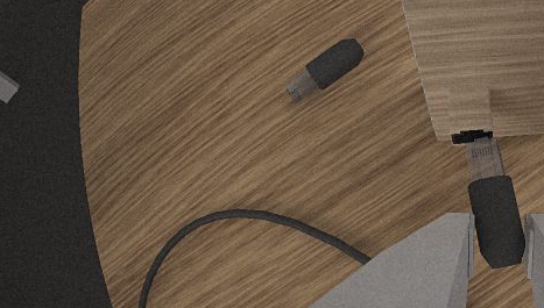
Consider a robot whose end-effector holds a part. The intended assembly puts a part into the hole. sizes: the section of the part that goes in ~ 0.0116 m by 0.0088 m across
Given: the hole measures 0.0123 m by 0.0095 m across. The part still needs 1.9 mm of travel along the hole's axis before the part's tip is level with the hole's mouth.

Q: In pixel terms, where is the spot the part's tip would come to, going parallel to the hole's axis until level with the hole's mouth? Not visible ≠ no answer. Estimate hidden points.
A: (480, 138)
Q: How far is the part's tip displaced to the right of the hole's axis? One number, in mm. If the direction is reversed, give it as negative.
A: 3.0
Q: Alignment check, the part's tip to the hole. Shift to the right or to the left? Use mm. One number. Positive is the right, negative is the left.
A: -3.0
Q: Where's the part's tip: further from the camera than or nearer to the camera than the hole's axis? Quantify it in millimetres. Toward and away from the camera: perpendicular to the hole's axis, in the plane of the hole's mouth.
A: Further, 0.8 mm
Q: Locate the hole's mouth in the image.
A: (472, 137)
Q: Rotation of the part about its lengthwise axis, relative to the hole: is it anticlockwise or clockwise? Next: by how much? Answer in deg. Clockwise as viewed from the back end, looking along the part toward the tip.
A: 0.0 degrees
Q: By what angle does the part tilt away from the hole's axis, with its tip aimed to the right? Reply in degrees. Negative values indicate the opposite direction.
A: -6.8
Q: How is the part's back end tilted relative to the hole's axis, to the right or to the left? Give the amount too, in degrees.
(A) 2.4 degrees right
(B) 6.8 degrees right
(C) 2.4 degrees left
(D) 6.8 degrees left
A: B
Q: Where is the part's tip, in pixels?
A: (480, 142)
